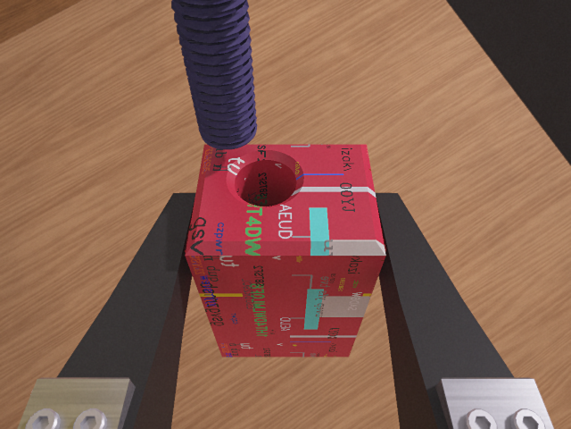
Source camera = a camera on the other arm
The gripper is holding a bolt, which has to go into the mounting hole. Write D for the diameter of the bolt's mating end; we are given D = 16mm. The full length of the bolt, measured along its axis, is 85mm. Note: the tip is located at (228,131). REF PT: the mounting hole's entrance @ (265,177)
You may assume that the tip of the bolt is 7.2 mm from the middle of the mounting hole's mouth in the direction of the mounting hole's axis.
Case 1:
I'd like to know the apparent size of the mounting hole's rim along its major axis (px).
63 px

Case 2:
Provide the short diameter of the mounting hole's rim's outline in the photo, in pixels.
46 px

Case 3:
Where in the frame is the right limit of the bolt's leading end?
(255,128)

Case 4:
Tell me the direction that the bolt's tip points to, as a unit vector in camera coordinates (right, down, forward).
[0.00, 0.59, 0.81]

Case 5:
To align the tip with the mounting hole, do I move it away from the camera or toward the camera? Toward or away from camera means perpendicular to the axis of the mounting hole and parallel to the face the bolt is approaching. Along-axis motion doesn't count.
toward

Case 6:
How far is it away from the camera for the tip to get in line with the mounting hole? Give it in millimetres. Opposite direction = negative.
-11.7

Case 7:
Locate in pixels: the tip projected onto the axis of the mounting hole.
(264,158)

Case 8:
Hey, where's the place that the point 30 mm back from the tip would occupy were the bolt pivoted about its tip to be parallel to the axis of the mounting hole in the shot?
(213,24)

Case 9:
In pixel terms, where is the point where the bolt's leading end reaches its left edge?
(202,133)

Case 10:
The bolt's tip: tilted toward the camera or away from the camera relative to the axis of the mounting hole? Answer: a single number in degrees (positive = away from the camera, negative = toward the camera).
1

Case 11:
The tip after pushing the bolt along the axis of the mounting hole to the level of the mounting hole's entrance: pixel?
(231,150)

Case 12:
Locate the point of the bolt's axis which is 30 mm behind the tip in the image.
(213,26)
